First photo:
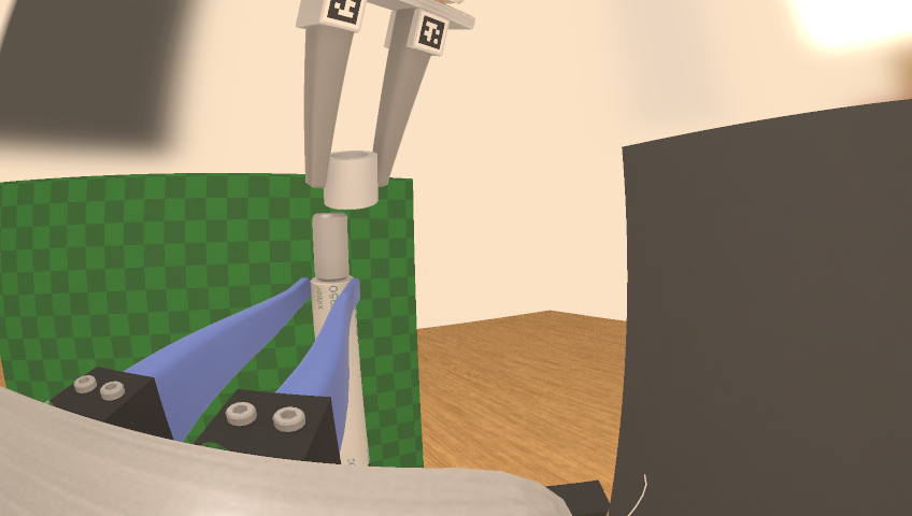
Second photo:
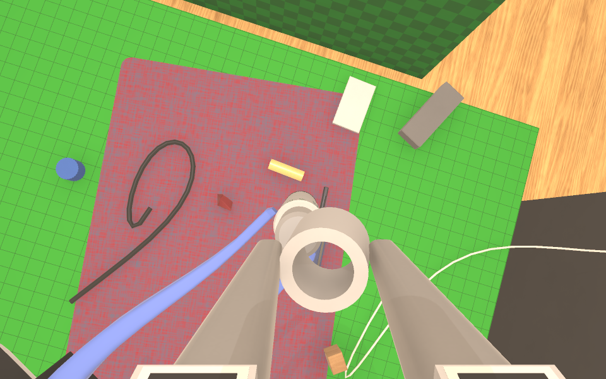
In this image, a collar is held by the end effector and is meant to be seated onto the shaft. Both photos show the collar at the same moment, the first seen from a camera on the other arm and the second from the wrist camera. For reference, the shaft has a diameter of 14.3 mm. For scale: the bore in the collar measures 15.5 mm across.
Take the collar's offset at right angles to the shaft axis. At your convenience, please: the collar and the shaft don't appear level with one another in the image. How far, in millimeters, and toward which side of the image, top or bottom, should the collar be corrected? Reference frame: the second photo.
Toward the top, 2 mm
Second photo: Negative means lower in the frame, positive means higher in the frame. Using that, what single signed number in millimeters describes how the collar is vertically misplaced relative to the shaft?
-2 mm
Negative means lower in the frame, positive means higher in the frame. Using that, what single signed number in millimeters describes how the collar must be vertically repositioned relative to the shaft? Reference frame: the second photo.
+2 mm
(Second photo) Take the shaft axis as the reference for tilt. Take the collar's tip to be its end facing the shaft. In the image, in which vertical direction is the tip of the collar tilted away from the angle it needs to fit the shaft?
Up
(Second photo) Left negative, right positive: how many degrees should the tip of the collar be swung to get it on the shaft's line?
-9°
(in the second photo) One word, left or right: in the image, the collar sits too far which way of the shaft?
right
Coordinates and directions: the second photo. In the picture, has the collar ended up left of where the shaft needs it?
No
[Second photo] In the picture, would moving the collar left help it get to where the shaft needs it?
Yes
